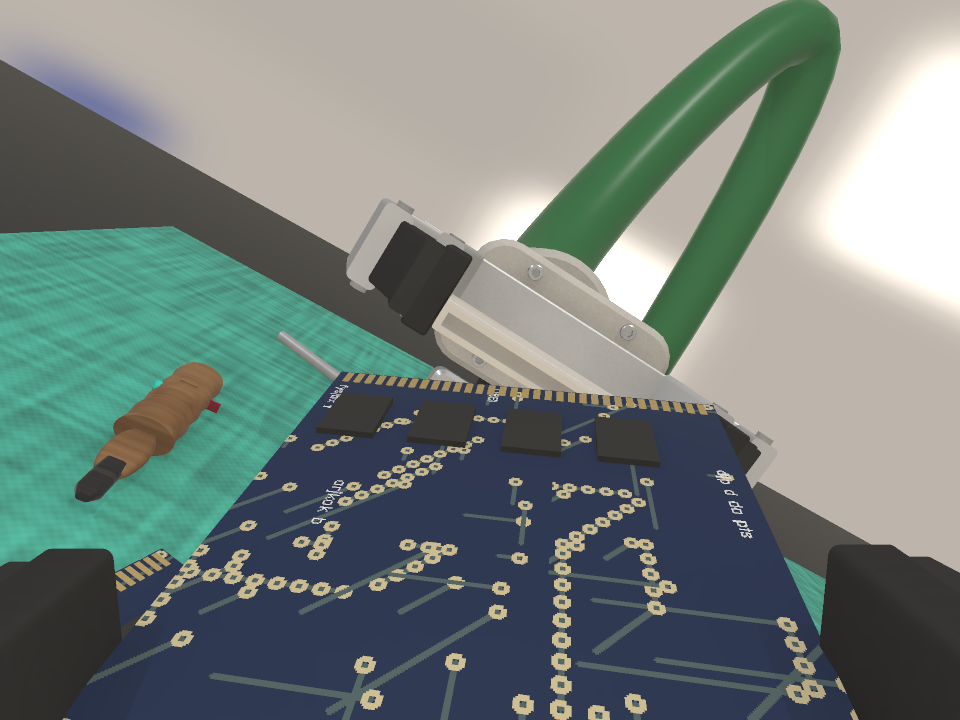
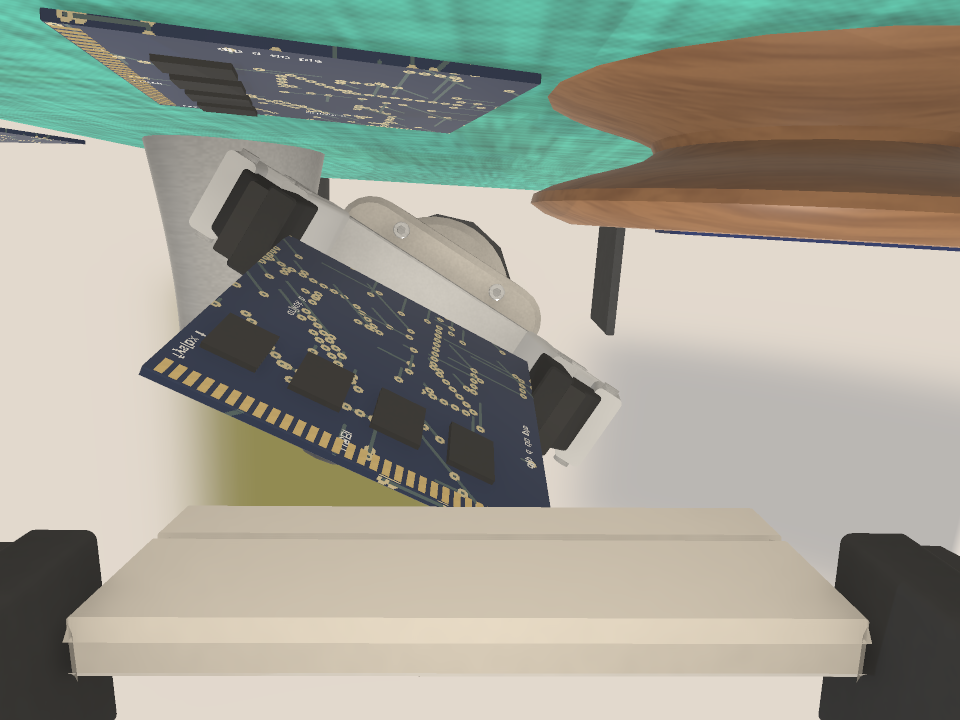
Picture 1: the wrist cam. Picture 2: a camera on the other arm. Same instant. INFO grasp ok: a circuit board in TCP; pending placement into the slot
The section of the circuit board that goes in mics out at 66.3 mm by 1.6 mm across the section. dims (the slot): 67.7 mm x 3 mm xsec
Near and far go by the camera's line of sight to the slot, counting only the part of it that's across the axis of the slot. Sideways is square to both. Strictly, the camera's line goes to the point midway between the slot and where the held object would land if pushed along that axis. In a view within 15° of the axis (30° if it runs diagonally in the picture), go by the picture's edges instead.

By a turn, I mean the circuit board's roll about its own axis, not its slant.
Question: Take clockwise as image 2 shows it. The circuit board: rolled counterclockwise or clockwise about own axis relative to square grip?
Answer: Counterclockwise
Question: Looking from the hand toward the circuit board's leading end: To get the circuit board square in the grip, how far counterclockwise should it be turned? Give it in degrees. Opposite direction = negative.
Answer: 2
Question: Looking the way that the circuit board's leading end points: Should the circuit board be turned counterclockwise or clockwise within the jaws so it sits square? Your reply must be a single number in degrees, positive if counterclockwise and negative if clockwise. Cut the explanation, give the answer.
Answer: 2
